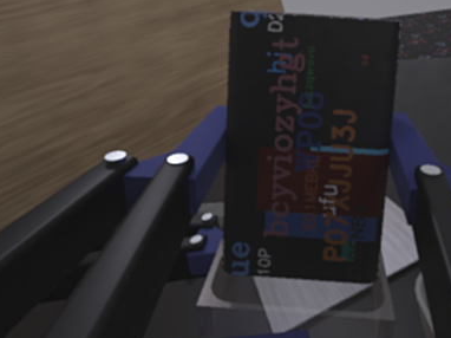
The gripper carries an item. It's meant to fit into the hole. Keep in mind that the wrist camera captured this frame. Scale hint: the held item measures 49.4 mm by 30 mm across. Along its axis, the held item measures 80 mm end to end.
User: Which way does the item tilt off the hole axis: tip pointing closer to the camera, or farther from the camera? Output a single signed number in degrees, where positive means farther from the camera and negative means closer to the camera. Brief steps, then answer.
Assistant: If it were straight, the item would be seen about 51° from end-on
It's seen about 57° from end-on
Its tail end leans 57 - 51 = 6° farther from the camera, so its tip points closer to the camera
So: -6
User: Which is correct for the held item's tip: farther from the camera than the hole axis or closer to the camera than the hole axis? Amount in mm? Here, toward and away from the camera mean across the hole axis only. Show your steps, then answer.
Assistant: Tip at [301, 250], hole at [299, 265]
Gap along the axis ≈ 3.1 mm
Pushed straight in, it lands at [301, 258]
Its miss has a component of 6.8 px farther from the camera
Scale that way ≈ 2.11 px/mm
Offset = 6.8 / 2.11 = 3.2 mm
So: farther, 3.2 mm
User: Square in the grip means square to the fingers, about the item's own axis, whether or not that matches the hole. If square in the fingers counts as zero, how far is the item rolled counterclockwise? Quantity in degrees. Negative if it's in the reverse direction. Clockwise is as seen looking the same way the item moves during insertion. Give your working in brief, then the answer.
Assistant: Across its tip, its midline runs from [229, 245] to [374, 255]
Square in the fingers, that would run from [229, 245] to [374, 255]
So it's rolled about 0°
So: 0
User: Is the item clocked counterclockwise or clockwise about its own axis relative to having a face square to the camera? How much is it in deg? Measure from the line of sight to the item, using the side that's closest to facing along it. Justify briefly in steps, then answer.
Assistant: Across its tip, its midline runs from [229, 245] to [374, 255]
Square to the camera, that would run from [229, 246] to [374, 254]
So it's rolled about 1° clockwise
So: clockwise, 1 degree
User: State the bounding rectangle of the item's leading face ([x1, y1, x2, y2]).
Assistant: [218, 222, 380, 285]
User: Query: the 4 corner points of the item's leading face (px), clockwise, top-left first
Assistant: [238, 222], [369, 231], [380, 285], [218, 274]
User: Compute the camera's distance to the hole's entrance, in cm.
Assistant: 15.0 cm
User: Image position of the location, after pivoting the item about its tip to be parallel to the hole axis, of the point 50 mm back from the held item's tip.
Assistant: [310, 112]
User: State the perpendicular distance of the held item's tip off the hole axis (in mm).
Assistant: 3.3 mm
